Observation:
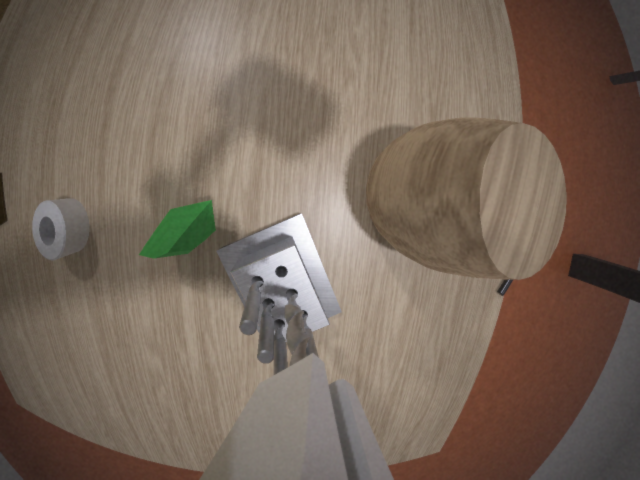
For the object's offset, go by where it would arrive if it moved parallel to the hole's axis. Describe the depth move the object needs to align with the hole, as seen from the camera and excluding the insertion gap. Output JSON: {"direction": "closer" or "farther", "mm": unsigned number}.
{"direction": "farther", "mm": 2.5}
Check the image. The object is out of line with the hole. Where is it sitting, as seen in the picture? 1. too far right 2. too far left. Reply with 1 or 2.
1
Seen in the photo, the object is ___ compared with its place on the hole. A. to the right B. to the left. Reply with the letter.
A
